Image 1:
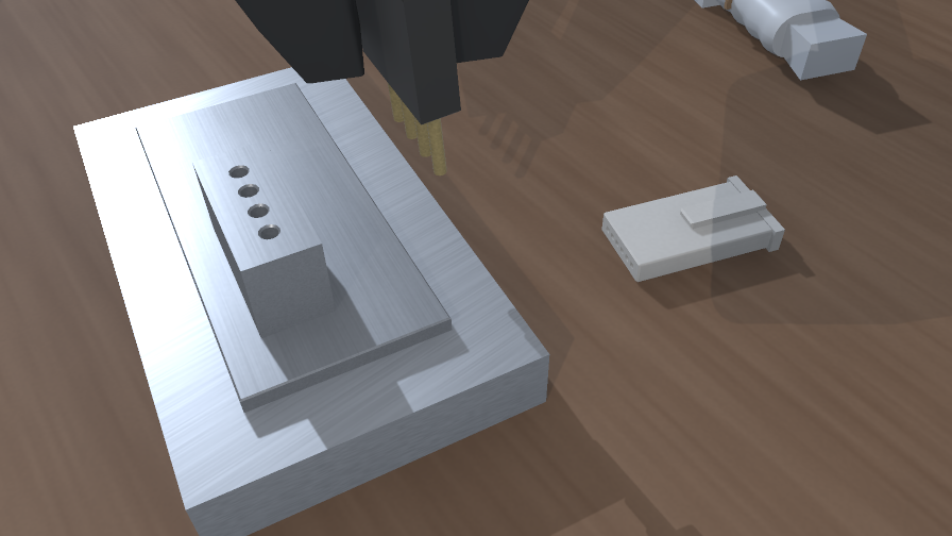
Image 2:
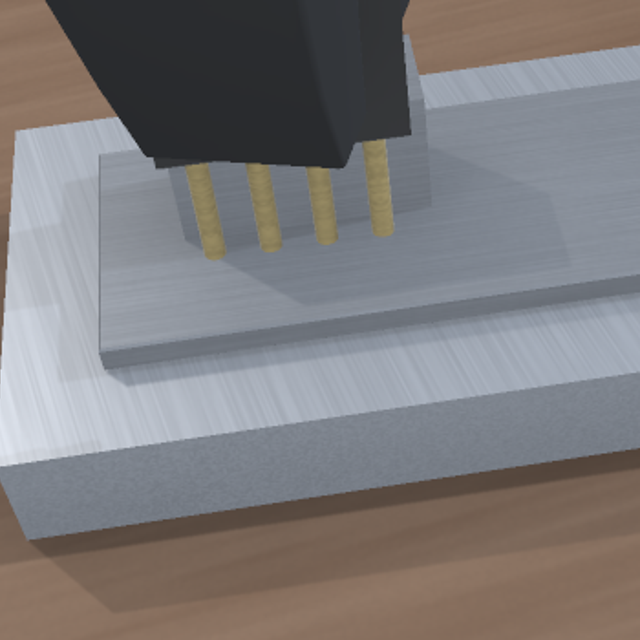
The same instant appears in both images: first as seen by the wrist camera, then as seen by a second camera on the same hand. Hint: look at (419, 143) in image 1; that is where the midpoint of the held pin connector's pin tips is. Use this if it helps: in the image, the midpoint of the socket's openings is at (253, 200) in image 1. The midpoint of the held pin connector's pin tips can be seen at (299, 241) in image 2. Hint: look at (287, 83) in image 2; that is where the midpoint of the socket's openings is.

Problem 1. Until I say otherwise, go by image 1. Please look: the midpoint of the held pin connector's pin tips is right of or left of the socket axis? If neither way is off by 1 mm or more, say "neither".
right
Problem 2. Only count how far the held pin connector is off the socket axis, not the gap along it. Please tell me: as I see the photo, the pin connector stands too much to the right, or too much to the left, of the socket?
Too much to the right
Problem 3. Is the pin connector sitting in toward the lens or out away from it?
out
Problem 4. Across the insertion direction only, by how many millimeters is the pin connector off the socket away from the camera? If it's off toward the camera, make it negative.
+5.8 mm
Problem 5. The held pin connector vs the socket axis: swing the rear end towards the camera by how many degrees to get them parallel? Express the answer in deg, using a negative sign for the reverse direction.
-1
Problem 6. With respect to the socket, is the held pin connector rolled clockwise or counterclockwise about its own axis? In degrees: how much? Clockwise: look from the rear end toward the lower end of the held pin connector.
0°
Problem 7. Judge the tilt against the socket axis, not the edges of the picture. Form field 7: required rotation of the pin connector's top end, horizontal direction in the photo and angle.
Right, 3°
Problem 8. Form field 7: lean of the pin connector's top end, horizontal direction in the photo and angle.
Left, 3°
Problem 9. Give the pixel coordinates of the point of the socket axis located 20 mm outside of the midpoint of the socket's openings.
(221, 83)
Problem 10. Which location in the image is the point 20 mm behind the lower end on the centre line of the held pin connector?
(402, 28)
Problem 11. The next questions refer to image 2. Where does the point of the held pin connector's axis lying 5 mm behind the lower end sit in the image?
(292, 196)
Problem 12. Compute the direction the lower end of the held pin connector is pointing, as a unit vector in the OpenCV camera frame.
[0.07, 0.69, 0.72]
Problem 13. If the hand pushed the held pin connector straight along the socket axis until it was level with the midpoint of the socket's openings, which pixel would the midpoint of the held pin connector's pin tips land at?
(301, 254)
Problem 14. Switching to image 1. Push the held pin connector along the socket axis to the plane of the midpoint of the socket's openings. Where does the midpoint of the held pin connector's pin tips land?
(419, 151)
